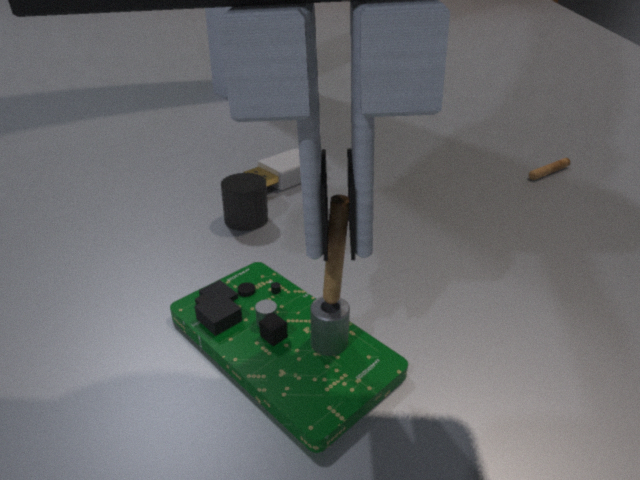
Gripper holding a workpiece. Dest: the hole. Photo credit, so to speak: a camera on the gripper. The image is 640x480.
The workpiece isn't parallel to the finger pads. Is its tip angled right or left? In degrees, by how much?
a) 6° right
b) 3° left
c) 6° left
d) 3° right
c
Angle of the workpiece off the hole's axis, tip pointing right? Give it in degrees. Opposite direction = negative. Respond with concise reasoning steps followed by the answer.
Tip at [330, 301]
20 mm back along its center line: [337, 235]
If it were straight, that would be at [333, 235]
The difference has a component of 3.8 px right
At about 4.28 px/mm, that's 3.8 / 4.28 = 0.9 mm
Its upper end leans asin(0.9 / 20) = 3° that way, so its tip points left
=> -3
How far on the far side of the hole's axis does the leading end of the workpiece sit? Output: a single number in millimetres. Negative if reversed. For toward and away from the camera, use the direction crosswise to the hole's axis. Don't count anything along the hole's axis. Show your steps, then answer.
Tip at [330, 301], hole at [330, 306]
Gap along the axis ≈ 1.5 mm
Pushed straight in, it lands at [330, 306]
Its miss has a component of 0.4 px away from the camera
Scale that way ≈ 2.54 px/mm
Offset = 0.4 / 2.54 = 0.2 mm
=> +0.2
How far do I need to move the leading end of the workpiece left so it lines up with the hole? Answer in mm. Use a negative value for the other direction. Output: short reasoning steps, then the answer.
Tip at [330, 301], hole at [330, 306]
Gap along the axis ≈ 1.5 mm
Pushed straight in, it lands at [330, 306]
Its miss has a component of 0.4 px right
Scale that way ≈ 3.89 px/mm
Offset = 0.4 / 3.89 = 0.1 mm
=> +0.1
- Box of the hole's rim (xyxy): [320, 300, 340, 313]
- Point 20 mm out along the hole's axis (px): [332, 241]
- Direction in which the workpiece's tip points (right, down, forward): [-0.06, 0.84, 0.54]
